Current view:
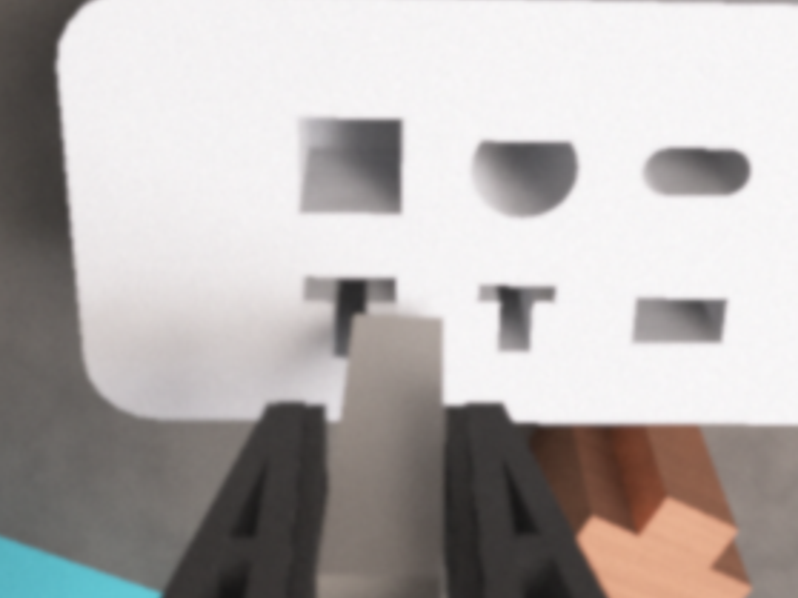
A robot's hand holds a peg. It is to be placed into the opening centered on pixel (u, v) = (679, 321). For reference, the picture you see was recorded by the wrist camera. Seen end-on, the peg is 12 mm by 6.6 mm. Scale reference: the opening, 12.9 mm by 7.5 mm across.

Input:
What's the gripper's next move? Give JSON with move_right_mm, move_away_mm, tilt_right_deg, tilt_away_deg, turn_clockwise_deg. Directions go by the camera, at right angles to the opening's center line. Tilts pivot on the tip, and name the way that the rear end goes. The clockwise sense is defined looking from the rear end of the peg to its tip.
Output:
{"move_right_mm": 37.3, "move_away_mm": 8.2, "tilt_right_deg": 2, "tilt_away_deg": 1, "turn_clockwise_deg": 1}
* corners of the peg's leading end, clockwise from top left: (354, 314), (445, 316), (444, 359), (354, 357)
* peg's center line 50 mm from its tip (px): (380, 588)
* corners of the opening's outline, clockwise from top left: (634, 296), (729, 297), (722, 345), (629, 344)
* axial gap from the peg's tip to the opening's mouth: 4 mm
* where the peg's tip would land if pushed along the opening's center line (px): (399, 323)
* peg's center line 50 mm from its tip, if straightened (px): (402, 594)
